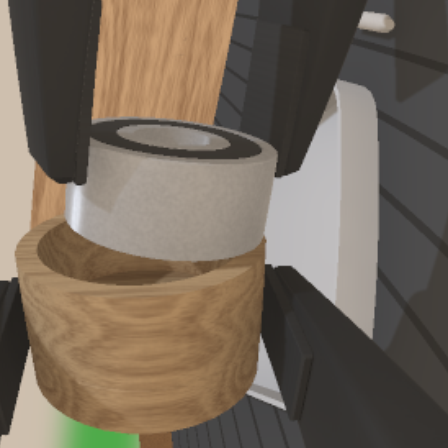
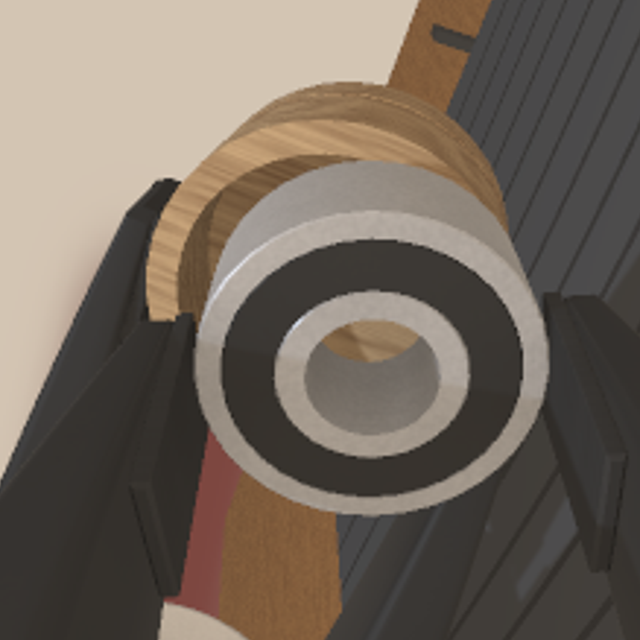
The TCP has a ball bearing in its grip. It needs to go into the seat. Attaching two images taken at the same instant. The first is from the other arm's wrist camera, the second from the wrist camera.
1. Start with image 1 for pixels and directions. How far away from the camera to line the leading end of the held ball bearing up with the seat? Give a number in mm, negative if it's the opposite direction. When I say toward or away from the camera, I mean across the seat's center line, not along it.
-3.1
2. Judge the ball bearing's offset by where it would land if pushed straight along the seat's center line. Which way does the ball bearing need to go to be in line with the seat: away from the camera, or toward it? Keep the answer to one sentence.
It needs to go toward the camera.
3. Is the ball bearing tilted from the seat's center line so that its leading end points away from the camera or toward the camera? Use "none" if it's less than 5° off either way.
none
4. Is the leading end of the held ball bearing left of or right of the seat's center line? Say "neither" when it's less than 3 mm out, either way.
Right
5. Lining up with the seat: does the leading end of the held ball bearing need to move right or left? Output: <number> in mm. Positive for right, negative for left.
-5.3
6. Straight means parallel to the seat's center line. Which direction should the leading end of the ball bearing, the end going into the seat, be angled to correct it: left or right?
right
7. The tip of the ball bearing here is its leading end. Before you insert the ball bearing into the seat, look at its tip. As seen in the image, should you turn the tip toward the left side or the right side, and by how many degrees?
The right side, 8 degrees
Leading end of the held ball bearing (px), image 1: (164, 217)
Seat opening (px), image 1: (139, 237)
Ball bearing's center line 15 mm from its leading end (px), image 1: (172, 147)
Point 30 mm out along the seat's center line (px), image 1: (131, 89)
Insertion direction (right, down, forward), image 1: [0.06, 0.91, 0.40]
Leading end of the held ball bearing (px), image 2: (369, 310)
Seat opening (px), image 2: (326, 305)
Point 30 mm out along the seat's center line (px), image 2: (286, 416)
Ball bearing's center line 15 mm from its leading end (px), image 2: (372, 369)
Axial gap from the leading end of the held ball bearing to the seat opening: 3.0 mm
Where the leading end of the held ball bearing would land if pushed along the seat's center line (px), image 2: (371, 301)
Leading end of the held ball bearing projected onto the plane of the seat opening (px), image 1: (165, 231)
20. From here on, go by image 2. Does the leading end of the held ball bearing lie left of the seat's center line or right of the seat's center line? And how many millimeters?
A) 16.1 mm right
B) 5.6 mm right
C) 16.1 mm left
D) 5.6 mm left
B
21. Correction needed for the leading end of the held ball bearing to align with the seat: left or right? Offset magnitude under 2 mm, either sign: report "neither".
Left
